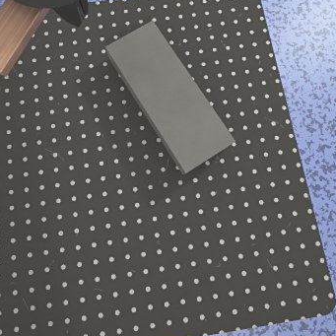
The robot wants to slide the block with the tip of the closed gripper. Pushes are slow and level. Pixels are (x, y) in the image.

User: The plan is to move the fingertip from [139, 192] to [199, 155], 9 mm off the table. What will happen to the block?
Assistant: It slides, and turns counterclockwise by about 20° (seen from above).

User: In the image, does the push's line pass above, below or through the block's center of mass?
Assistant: Below it
